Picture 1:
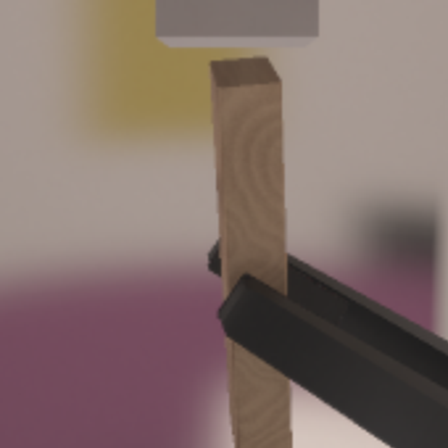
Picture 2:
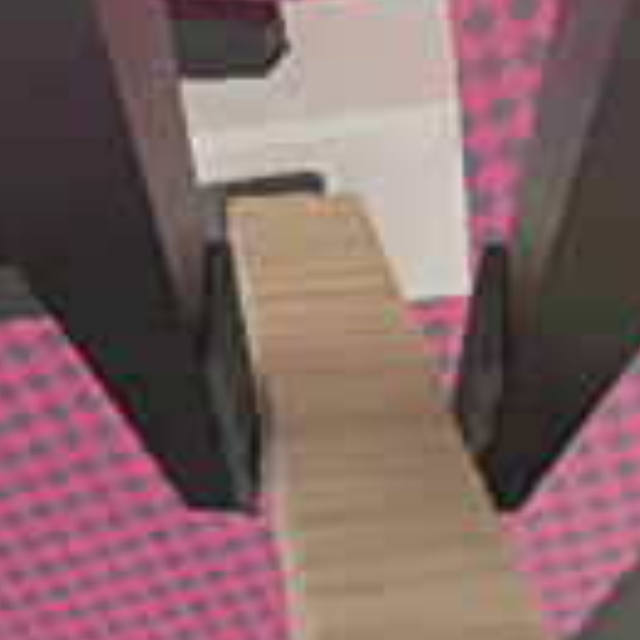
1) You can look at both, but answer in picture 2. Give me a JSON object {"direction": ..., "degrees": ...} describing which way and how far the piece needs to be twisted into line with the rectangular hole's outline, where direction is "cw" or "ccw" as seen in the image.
{"direction": "ccw", "degrees": 8}
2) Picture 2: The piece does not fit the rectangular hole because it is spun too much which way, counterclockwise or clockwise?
clockwise
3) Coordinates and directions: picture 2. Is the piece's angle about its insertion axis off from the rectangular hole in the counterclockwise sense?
No.
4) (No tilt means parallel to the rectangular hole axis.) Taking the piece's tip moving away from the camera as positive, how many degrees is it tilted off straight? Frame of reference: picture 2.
5°
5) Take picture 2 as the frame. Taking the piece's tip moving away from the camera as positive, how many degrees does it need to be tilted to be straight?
-5°
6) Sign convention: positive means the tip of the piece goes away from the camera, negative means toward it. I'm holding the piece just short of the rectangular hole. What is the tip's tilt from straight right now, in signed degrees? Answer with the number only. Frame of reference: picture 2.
5
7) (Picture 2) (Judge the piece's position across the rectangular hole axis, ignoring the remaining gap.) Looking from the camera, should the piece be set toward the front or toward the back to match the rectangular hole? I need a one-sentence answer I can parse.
It should be set toward the back.
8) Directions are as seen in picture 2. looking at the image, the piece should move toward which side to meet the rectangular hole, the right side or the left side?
the left side
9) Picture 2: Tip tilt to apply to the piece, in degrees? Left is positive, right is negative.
-8°
